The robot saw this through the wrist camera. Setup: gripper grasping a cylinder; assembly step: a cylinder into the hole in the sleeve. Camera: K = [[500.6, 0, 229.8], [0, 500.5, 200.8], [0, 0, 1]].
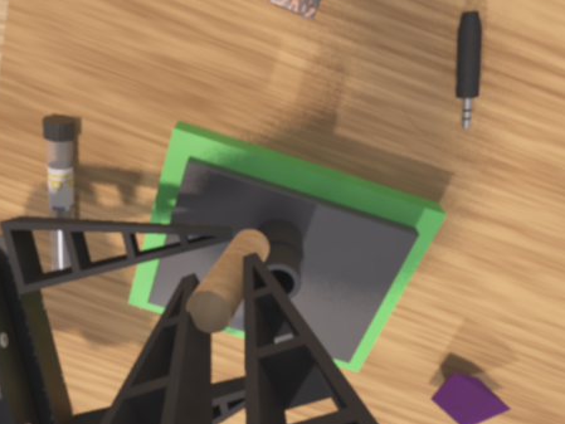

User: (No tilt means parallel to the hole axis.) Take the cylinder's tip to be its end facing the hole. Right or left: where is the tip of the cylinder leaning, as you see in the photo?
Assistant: right
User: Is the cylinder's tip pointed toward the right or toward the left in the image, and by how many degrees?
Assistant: Toward the right, 12°
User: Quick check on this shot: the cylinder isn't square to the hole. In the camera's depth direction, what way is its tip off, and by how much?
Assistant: Away from the camera, 7°
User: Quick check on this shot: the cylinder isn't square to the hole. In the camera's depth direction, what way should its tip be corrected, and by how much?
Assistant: Toward the camera, 7°
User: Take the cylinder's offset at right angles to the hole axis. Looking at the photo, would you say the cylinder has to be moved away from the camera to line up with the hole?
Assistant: Yes
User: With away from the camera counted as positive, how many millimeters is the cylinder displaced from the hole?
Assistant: -30.2 mm
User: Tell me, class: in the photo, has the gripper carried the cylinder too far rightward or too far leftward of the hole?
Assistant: It has carried it too far leftward.
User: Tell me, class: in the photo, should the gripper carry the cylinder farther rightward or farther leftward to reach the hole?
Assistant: It should carry it farther rightward.
